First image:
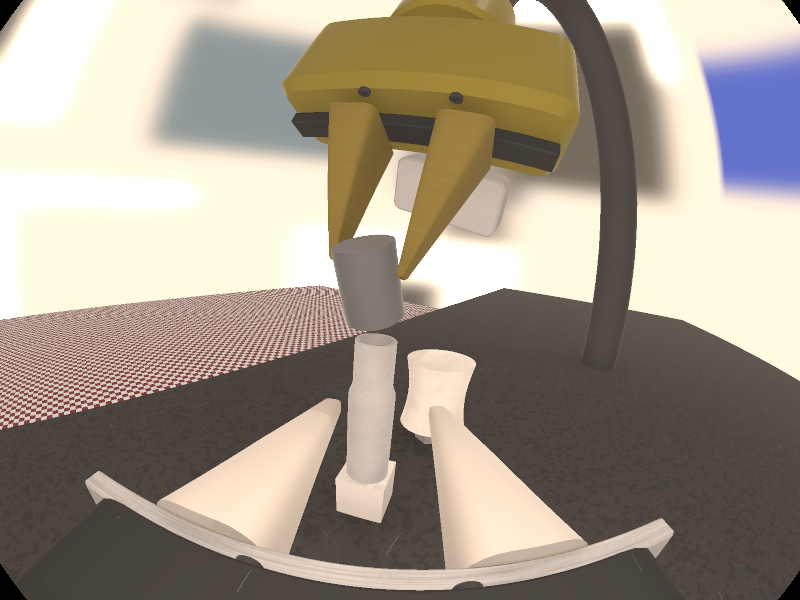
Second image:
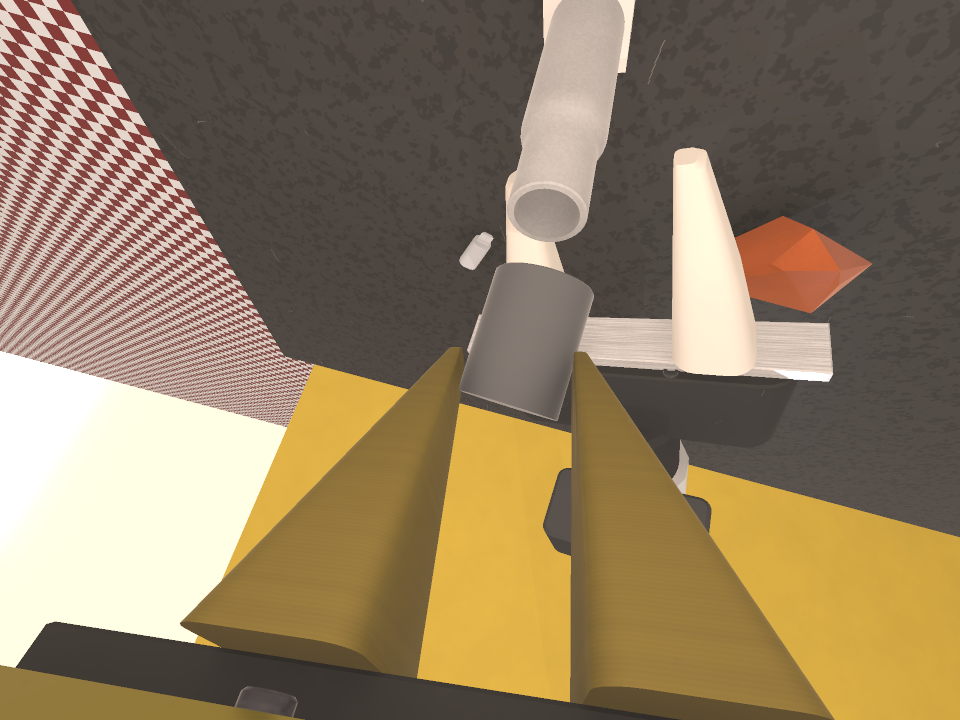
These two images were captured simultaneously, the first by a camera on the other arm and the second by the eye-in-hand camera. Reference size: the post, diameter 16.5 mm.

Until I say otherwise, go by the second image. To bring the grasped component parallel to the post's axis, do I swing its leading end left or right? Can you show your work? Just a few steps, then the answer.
Leading end at [544, 283]
20 mm back along its center line: [516, 374]
If it were straight, that would be at [527, 367]
The difference has a component of 9.1 px left
At about 5.09 px/mm, that's 9.1 / 5.09 = 1.8 mm
Its rear end leans asin(1.8 / 20) = 5° that way, so its leading end points right
So: Left
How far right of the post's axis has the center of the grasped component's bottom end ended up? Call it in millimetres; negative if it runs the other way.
2.4
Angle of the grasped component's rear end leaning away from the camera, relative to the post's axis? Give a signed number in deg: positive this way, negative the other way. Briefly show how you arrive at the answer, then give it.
If it were straight, the grasped component would be seen about 53° from end-on
It's seen about 73° from end-on
Its rear end leans 73 - 53 = 20° away from the camera, so its leading end points toward the camera
So: 20
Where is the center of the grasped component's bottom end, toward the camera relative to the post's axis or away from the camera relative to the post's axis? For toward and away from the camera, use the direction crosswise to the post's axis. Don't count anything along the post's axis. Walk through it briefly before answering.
The second image: leading end at [544, 283], post at [546, 215]
The first image: leading end at [375, 315], post at [376, 339]
Let g be the gap along the axis, d the offset away from the second image's camera, and s the offset to the right in the second image
s ≈ 2.4 mm
In the second image it looks 13.3 mm out along the axis: 0.71 g + 0.7 d - 0.01 s = 13.3
In the first image it looks 8.2 mm out along the axis: 0.95 g - 0.27 d - 0.13 s = 8.2
Solving: g = 11.2 mm, d = 7.7 mm
So: Away
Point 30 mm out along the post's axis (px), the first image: [383, 261]
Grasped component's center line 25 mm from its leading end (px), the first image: [363, 247]
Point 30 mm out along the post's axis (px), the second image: [519, 340]
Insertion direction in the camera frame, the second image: [0.23, -0.88, 0.43]
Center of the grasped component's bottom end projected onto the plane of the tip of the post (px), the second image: [552, 242]
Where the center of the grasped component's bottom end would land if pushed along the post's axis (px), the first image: [372, 345]
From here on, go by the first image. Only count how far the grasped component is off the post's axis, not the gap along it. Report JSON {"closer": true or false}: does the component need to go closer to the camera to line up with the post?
{"closer": false}
